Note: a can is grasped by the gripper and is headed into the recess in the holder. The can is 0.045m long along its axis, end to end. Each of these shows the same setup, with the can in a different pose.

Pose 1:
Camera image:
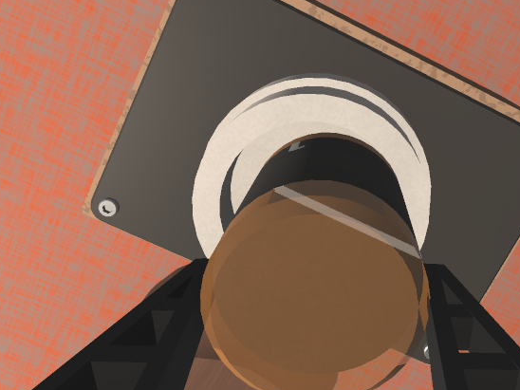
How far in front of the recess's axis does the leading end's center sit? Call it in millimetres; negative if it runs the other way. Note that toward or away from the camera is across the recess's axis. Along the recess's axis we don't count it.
2.8

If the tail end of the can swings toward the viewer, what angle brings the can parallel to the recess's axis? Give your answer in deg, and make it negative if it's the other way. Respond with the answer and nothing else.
-1

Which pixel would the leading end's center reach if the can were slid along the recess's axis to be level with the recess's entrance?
[327, 201]

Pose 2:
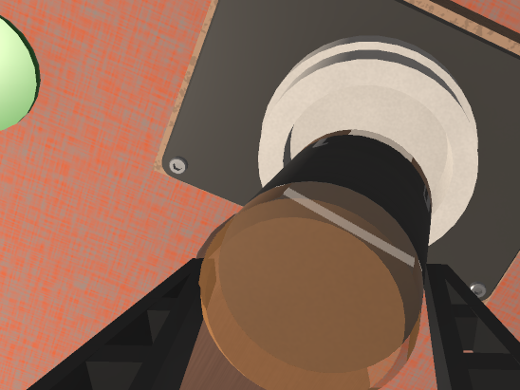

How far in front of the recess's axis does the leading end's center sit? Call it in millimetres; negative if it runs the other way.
-2.7

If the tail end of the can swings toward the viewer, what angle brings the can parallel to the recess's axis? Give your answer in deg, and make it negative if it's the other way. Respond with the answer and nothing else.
-5

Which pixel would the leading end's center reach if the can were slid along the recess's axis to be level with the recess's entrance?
[359, 176]

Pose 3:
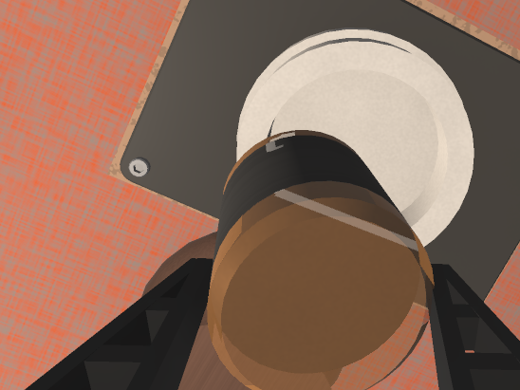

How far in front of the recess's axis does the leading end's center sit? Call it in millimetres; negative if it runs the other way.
-8.6

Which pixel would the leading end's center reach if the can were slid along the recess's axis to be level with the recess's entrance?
[300, 196]

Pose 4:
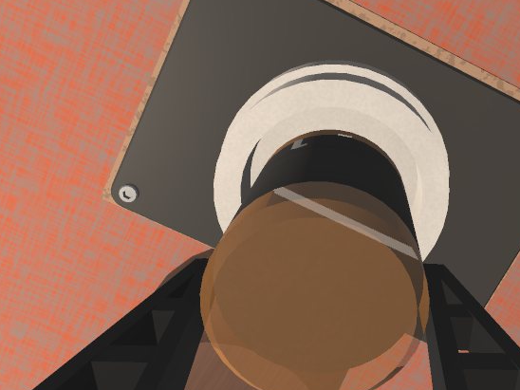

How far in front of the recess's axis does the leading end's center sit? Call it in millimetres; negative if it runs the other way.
0.0

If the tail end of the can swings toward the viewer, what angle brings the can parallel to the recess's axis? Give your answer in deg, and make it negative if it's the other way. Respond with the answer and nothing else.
0

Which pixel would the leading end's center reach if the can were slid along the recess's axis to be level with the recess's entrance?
[331, 196]

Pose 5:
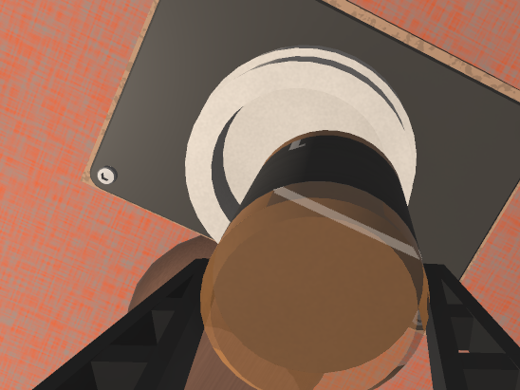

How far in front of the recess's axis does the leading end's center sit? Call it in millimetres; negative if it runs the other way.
-1.7

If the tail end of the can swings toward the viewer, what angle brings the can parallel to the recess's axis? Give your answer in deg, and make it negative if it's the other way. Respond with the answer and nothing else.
-1

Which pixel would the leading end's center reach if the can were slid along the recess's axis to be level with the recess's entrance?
[330, 189]

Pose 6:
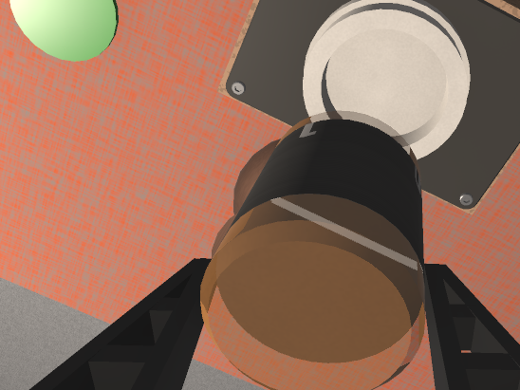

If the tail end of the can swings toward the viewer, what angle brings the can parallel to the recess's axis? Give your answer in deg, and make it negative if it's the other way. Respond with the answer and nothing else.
0

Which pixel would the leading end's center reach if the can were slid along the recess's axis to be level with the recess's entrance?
[367, 90]

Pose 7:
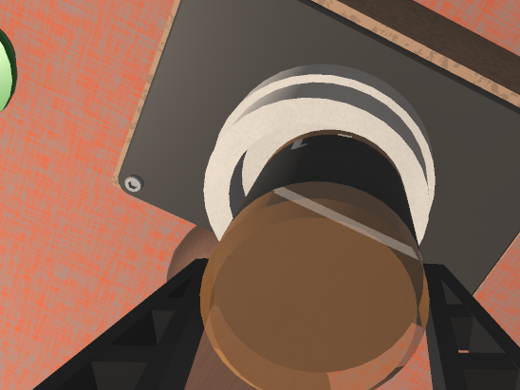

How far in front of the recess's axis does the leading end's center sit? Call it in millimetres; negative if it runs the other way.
5.6

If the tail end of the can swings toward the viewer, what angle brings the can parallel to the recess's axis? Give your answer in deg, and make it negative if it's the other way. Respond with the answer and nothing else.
-9

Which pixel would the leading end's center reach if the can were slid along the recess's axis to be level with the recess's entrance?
[333, 189]

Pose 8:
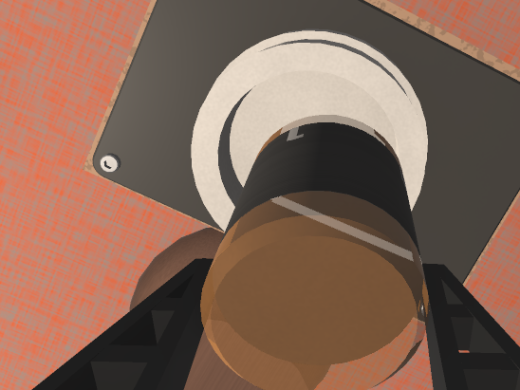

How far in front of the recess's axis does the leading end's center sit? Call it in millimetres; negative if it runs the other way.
-2.3

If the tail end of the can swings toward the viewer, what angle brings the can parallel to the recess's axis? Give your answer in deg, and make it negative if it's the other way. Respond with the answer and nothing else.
7

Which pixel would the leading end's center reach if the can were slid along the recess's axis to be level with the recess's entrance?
[329, 175]
